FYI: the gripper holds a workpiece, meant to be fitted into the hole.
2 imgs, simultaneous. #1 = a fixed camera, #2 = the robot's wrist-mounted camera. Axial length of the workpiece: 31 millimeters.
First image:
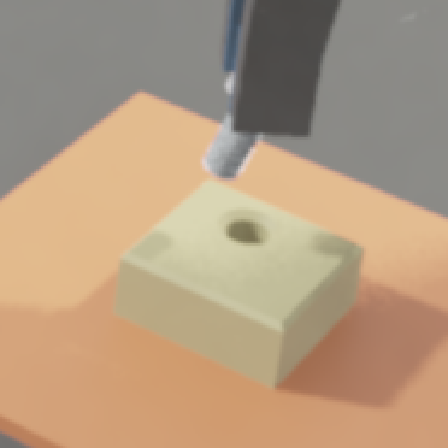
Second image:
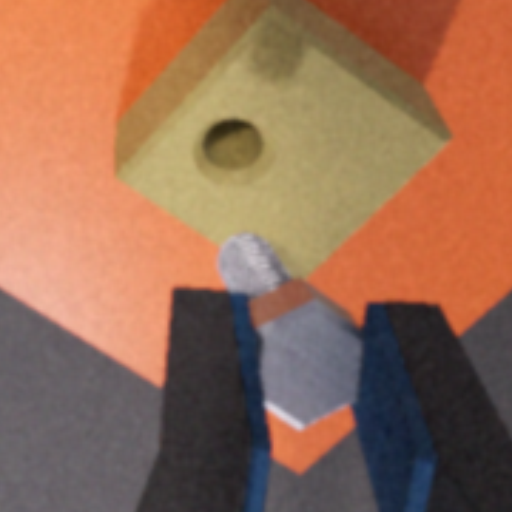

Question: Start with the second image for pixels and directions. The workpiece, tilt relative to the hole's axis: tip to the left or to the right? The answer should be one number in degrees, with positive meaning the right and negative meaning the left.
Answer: -11

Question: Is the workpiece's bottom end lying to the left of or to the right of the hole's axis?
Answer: left

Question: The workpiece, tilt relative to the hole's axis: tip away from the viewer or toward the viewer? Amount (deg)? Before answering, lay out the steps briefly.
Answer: Tip at (244, 259)
30 mm back along its center line: (307, 364)
If it were straight, that would be at (273, 419)
The difference has a component of 40.9 px toward the viewer
At about 5.74 px/mm, that's 40.9 / 5.74 = 7.1 mm
Its tail end leans asin(7.1 / 30) = 14° that way, so its tip points away from the viewer
Answer: away, 14°

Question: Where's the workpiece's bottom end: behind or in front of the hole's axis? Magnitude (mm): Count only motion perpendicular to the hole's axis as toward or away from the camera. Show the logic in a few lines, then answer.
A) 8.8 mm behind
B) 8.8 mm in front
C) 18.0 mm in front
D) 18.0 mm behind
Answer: The second image: tip at (244, 259), hole at (234, 151)
The first image: tip at (220, 167), hole at (248, 226)
Let g be the gap along the axis, d the offset away from the second image's camera, and s the offset to the right in the second image
s ≈ -1.7 mm
In the second image it looks 17.3 mm out along the axis: 0.59 g + 0.81 d + 0.01 s = 17.3
In the first image it looks 13.0 mm out along the axis: 0.82 g - 0.23 d - 0.52 s = 13.0
Solving: g = 17.2 mm, d = 8.8 mm
Answer: A
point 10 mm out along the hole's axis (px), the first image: (252, 193)
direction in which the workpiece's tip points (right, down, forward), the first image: [-0.36, 0.76, 0.54]
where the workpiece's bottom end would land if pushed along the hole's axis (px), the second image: (232, 192)
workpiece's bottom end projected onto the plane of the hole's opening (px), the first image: (212, 225)

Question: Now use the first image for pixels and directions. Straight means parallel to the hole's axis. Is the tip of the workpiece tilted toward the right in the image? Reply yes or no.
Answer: no

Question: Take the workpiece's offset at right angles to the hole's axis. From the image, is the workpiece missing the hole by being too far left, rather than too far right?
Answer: Yes

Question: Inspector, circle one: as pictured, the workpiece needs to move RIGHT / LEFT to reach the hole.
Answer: Right
